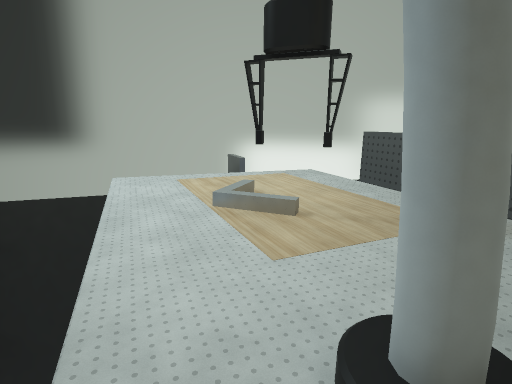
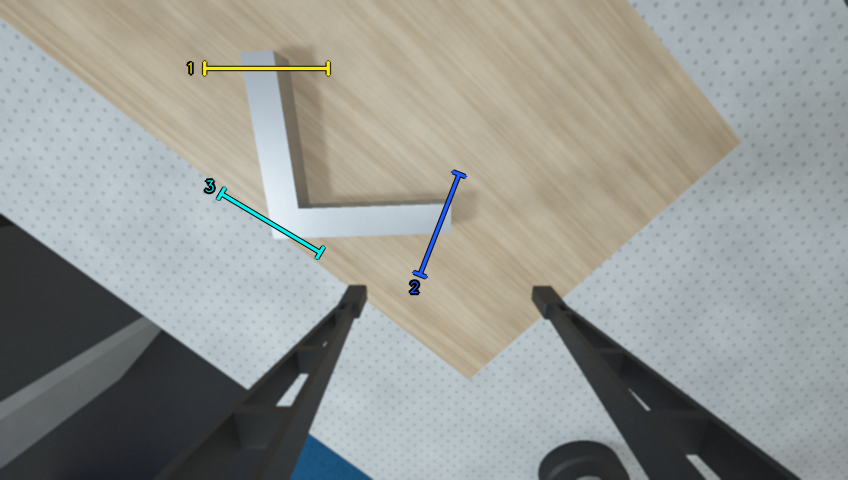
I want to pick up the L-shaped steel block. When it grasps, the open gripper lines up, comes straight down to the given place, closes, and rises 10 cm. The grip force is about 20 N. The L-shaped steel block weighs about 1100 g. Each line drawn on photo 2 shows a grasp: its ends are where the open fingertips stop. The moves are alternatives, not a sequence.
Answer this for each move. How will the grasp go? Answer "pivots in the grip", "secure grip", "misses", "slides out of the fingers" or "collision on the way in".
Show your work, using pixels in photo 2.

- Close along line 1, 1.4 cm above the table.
Open fingertips: (204, 68) and (328, 68)
Way in: clear.
The fingers overlap it by 1.0 cm from their tips.
Width at the pads: 2.2 cm
Once gripped, the pads press on it head-on.
Weight: about 1100 g
Center of mass: (328, 184), 8.9 cm horizontally from the middle of where it's gripped
That's more twist than the pads can resist.
Answer: pivots in the grip

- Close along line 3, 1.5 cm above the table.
Open fingertips: (221, 193) and (320, 252)
Way in: clear.
The fingers overlap it by 0.9 cm from their tips.
They meet a corner or a slope.
That's too steep for friction to hold.
Answer: slides out of the fingers
